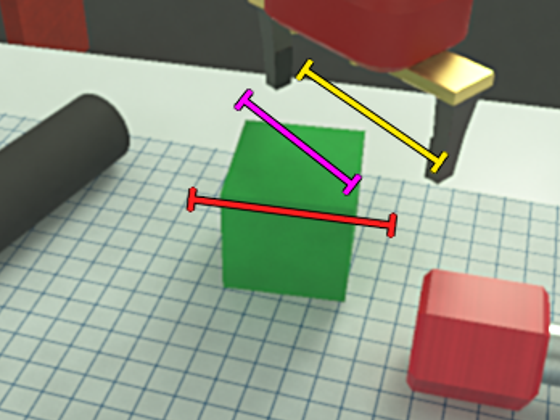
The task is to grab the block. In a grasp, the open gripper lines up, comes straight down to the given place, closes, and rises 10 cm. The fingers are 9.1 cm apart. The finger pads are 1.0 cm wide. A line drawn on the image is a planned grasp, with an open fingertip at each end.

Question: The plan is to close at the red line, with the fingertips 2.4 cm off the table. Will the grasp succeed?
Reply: Yes
